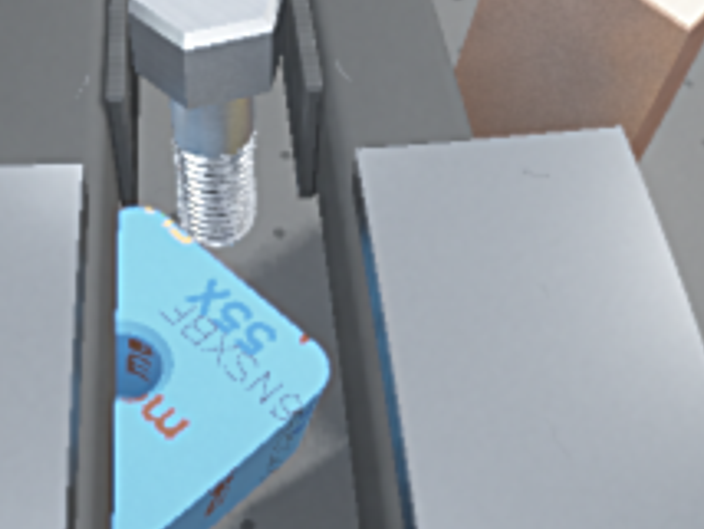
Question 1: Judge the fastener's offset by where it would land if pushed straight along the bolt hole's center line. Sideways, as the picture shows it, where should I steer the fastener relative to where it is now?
Further left
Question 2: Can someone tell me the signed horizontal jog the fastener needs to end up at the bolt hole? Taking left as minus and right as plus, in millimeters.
-9.8 mm
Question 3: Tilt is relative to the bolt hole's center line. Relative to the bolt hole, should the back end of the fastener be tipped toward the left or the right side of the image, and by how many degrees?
Toward the right side, 7.2 degrees
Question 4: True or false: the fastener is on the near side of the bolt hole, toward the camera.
False
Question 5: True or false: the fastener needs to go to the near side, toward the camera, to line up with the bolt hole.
True
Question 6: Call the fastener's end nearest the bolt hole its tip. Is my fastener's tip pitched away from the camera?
Yes.
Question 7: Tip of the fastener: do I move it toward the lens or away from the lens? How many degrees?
Toward the lens, 1.5°
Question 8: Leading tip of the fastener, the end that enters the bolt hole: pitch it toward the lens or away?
Toward the lens
